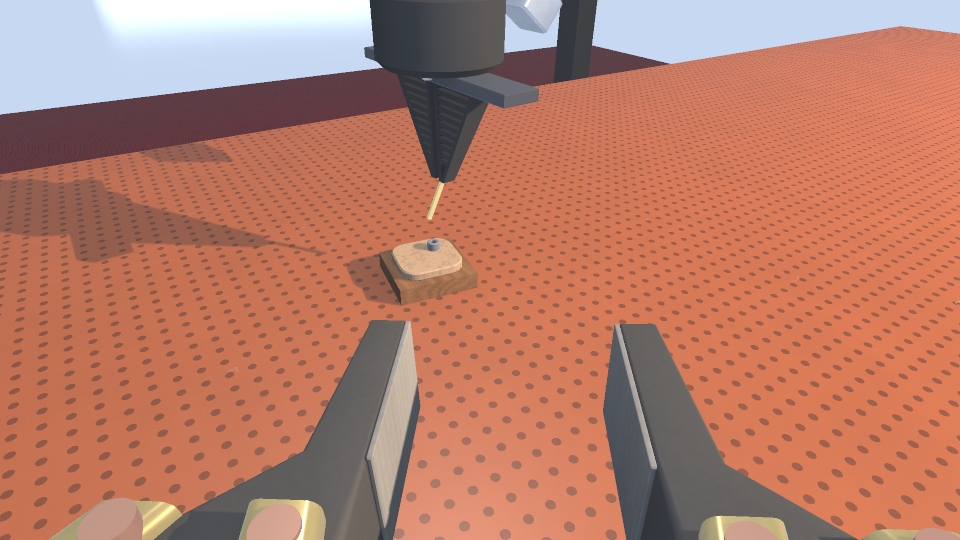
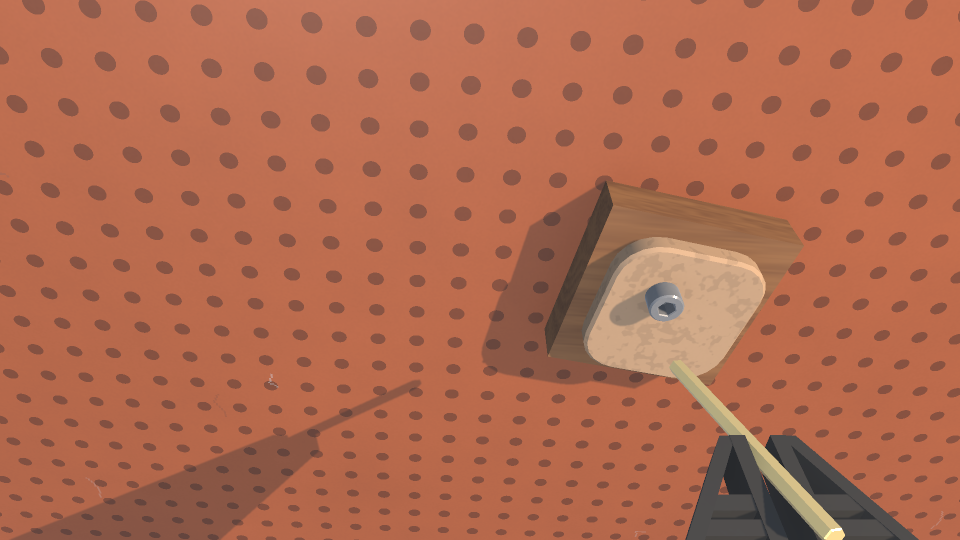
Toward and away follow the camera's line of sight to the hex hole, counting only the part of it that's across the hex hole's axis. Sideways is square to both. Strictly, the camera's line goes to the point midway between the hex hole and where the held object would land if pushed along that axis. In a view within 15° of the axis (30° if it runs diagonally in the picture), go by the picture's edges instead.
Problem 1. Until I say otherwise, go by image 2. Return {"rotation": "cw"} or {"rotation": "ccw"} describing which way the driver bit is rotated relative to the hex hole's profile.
{"rotation": "ccw"}
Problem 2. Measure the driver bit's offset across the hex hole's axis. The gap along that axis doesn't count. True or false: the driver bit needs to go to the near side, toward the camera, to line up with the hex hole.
True
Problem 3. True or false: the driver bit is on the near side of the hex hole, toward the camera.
False
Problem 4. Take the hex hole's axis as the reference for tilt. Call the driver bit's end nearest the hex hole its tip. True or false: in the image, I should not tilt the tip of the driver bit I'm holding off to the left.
True
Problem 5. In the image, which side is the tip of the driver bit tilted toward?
Left
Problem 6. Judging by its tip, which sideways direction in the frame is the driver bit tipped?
Left
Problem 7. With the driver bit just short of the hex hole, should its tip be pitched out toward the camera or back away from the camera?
Out toward the camera
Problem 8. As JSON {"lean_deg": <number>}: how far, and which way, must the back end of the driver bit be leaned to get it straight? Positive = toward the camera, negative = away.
{"lean_deg": -13}
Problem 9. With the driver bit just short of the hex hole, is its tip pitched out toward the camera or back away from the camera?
Back away from the camera
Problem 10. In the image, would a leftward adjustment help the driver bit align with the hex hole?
No
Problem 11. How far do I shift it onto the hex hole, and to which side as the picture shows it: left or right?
1.9 mm to the right
